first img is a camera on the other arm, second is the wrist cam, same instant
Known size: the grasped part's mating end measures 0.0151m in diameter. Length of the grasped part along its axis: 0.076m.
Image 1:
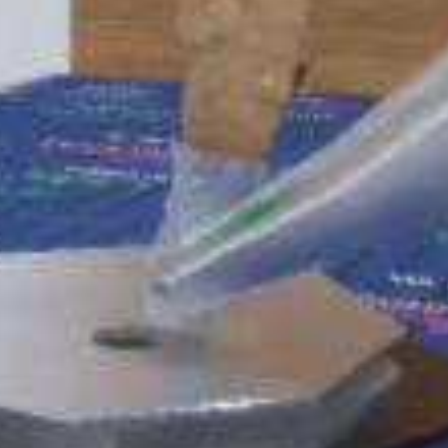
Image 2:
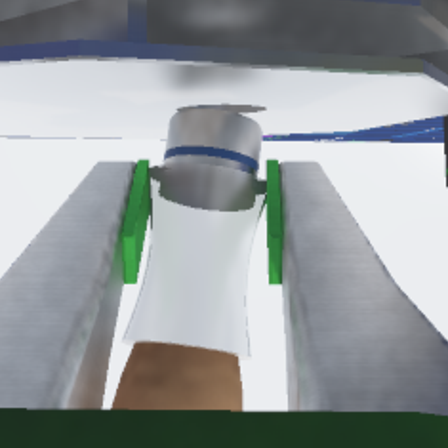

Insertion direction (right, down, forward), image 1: [-0.01, 0.98, 0.22]
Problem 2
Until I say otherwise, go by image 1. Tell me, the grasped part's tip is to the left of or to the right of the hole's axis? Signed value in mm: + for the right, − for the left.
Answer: 10
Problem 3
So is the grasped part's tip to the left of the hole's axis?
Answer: No
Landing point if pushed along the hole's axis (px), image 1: x=178, y=339
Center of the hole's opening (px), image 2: x=221, y=109
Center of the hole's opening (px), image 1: x=128, y=338
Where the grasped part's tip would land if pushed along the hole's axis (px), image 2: x=216, y=102
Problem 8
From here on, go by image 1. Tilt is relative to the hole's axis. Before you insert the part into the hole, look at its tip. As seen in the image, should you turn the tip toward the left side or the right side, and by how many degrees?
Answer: The right side, 13 degrees
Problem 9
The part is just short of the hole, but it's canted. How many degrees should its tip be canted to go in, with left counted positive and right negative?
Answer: -13°
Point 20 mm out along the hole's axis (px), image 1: x=129, y=242
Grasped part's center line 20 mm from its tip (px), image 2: x=200, y=246
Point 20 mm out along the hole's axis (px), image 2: x=222, y=227
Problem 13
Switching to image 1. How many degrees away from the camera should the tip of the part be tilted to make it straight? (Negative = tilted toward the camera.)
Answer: 6°
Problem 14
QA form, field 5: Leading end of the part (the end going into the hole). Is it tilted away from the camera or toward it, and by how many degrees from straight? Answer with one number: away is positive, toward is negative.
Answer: -6°
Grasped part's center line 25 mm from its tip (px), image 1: x=208, y=204
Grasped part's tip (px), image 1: x=178, y=323
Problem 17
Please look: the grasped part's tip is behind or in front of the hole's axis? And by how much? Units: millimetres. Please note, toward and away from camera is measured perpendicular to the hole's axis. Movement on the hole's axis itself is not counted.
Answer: 1 mm in front
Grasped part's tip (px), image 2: x=216, y=123
